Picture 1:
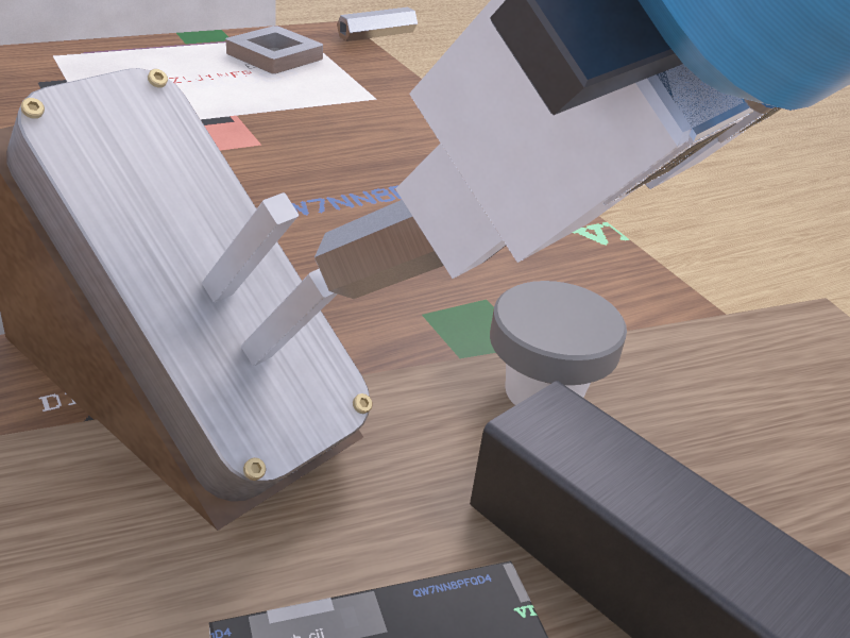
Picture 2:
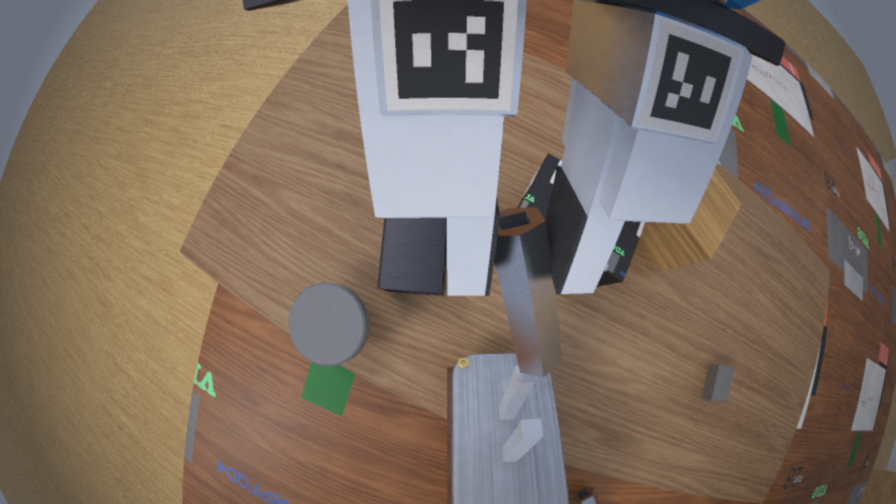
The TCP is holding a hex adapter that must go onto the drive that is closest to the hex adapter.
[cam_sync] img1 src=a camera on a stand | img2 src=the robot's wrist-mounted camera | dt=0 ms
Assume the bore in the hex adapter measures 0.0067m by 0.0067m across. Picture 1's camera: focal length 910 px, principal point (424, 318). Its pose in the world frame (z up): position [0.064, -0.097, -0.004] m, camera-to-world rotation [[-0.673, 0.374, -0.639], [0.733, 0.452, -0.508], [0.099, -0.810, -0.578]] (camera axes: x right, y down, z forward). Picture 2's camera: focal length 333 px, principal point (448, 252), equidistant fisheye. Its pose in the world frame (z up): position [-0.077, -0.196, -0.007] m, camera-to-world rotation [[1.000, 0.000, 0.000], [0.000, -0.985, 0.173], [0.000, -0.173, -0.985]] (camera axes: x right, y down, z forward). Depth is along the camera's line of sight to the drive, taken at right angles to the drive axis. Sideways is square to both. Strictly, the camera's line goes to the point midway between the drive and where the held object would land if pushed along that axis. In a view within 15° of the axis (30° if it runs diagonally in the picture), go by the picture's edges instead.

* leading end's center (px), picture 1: (338, 266)
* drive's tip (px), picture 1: (326, 280)
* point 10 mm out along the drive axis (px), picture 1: (347, 260)
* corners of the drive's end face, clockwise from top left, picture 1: (308, 273), (329, 263), (345, 287), (323, 298)
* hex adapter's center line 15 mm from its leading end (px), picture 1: (393, 244)
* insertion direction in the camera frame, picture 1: [-0.51, 0.39, 0.77]
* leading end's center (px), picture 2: (538, 359)
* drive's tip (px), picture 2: (525, 373)
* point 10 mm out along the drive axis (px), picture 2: (531, 360)
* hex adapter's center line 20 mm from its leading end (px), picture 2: (531, 312)
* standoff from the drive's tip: 9.6 mm
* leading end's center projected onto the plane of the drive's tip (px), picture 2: (532, 372)
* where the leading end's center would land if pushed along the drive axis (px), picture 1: (319, 286)
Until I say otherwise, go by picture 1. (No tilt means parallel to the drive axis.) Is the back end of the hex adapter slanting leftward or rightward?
It slants rightward.
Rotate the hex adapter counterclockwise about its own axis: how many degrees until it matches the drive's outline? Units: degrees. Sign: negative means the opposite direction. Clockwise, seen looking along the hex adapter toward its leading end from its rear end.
-1
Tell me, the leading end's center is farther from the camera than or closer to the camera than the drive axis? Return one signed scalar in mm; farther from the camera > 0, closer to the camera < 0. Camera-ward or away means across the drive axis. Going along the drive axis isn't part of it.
-2.5
